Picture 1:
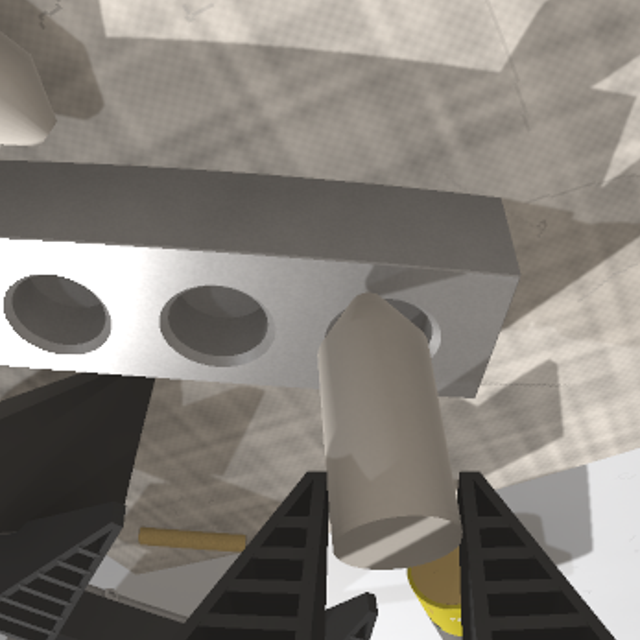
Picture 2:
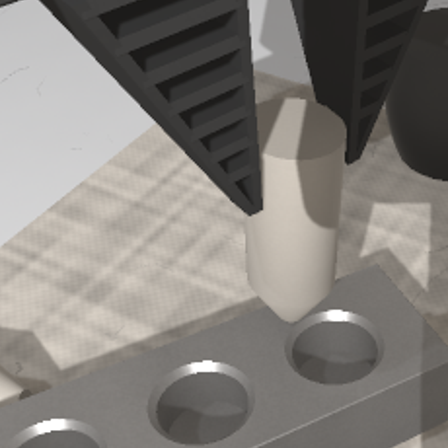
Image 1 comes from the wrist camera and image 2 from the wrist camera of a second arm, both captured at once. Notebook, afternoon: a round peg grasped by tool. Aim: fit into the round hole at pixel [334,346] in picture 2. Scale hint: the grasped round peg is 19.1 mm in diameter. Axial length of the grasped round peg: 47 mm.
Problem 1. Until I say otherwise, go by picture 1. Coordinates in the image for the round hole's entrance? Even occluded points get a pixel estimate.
(382, 340)
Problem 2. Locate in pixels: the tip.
(367, 303)
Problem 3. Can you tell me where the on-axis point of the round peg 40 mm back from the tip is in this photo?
(392, 502)
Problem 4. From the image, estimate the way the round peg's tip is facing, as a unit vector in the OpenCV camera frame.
[-0.12, -0.77, 0.63]
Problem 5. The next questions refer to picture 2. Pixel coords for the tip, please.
(291, 312)
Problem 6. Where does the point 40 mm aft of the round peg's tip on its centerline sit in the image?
(293, 161)
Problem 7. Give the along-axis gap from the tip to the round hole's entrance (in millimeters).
2.6 mm
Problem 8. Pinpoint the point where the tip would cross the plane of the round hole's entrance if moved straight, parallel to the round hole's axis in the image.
(291, 320)
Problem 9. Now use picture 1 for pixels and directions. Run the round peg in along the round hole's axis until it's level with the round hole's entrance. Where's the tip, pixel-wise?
(366, 293)
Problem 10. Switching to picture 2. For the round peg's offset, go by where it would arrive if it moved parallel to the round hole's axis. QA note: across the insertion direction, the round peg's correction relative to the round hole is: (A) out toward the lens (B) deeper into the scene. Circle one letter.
A
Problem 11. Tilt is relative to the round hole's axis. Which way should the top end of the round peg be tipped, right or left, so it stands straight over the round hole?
It should be tipped left.
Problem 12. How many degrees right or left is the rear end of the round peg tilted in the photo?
5° right.
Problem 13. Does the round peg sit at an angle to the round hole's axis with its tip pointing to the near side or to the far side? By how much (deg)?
Far side, 1°
